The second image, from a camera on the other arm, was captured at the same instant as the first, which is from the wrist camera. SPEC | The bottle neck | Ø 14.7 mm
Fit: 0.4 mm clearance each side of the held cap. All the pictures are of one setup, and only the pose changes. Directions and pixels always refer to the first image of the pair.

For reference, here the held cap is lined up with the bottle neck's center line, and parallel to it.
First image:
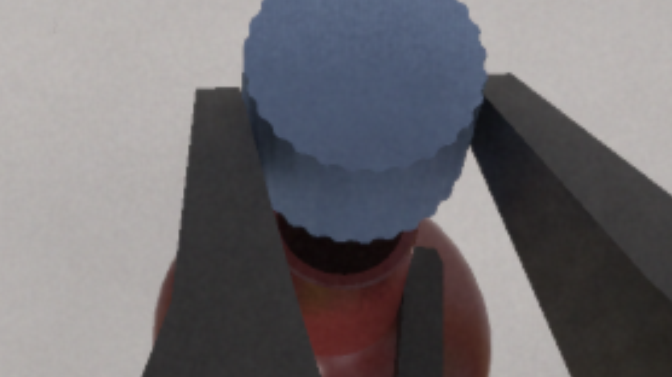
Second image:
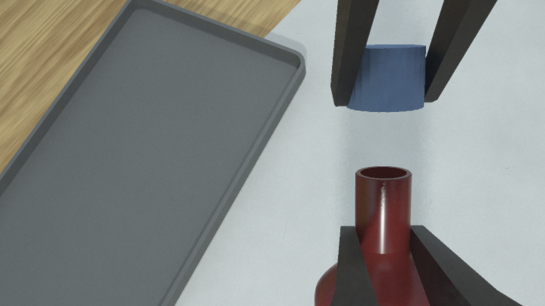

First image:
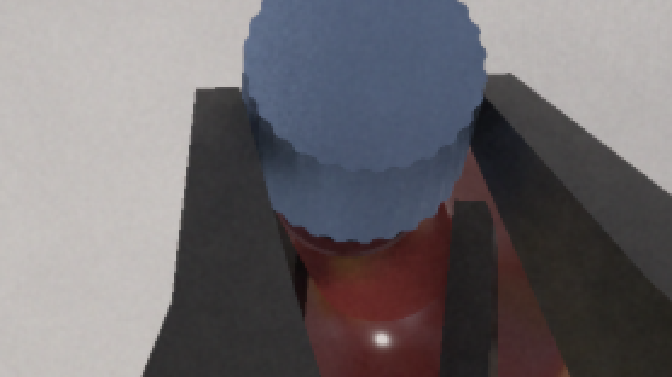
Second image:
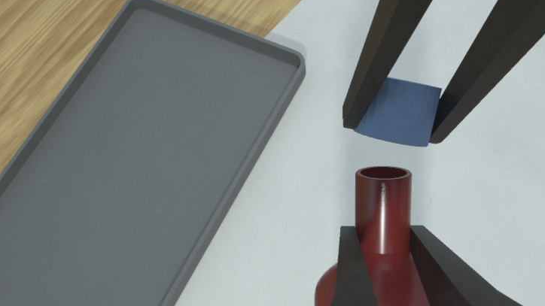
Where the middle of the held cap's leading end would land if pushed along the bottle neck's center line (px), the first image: (367, 175)
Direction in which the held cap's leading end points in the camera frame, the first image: [0.04, 0.49, 0.87]

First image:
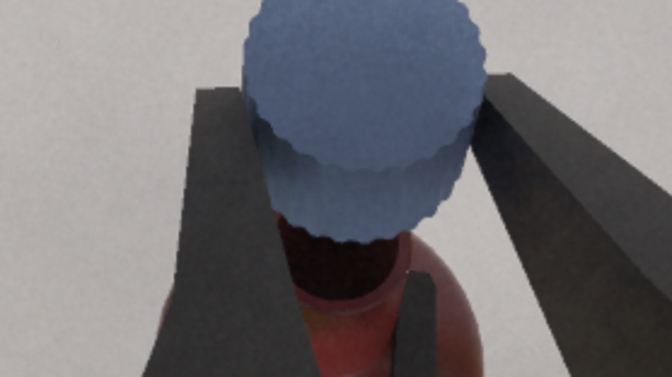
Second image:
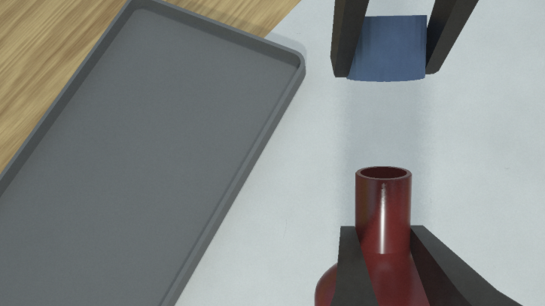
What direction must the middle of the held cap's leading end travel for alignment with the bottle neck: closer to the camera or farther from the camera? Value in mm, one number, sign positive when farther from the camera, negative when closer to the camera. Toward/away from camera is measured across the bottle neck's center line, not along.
0.0
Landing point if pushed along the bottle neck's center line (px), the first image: (336, 242)
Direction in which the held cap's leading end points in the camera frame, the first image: [0.04, 0.49, 0.87]

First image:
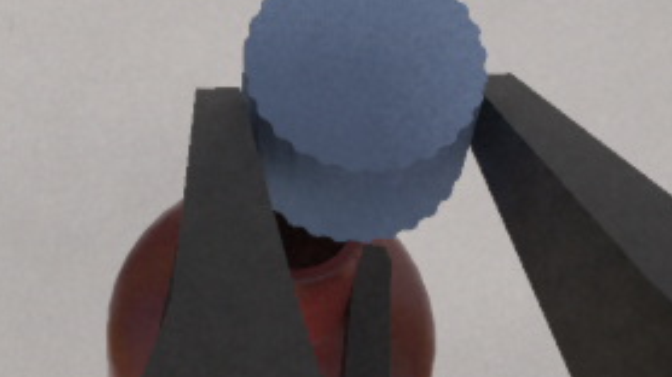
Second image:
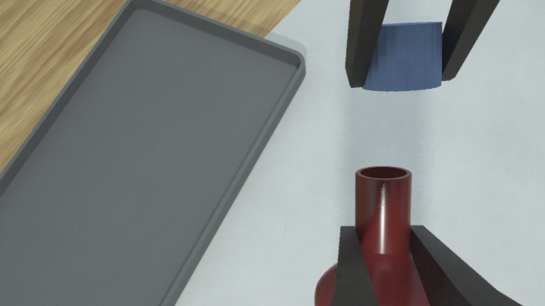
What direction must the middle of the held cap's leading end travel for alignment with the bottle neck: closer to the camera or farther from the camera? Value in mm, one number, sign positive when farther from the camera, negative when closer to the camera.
1.7
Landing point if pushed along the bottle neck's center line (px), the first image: (329, 235)
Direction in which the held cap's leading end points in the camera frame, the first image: [0.04, 0.49, 0.87]
